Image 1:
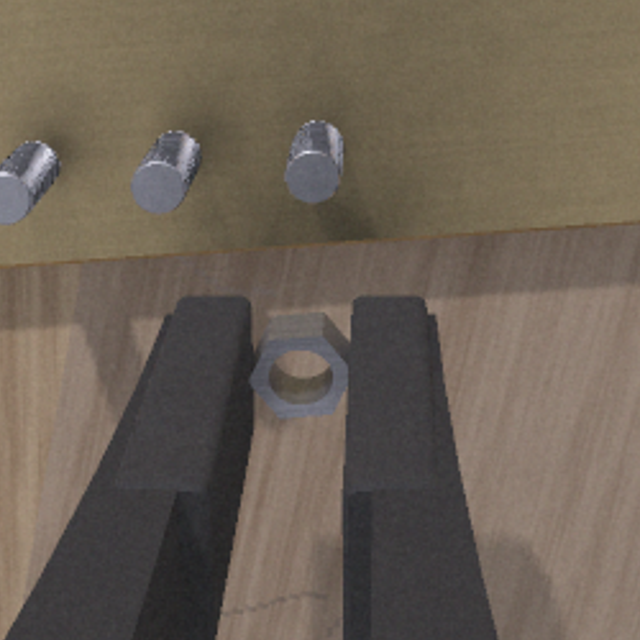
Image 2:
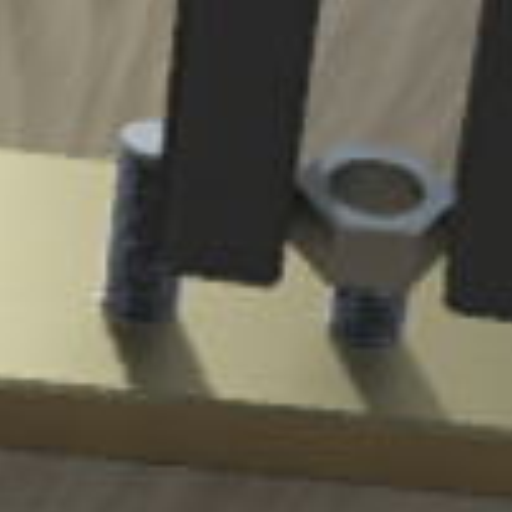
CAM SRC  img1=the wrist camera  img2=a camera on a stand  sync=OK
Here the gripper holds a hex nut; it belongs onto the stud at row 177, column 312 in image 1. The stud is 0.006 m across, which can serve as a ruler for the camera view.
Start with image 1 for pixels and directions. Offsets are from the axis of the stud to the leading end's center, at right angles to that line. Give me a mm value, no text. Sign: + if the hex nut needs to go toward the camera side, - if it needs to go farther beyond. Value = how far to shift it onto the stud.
18.6
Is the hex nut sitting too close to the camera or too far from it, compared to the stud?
Too far
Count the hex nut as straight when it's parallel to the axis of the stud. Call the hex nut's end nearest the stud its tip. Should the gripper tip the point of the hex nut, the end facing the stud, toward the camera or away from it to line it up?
Away from it
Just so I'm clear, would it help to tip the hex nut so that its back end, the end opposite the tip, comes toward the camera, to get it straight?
Yes
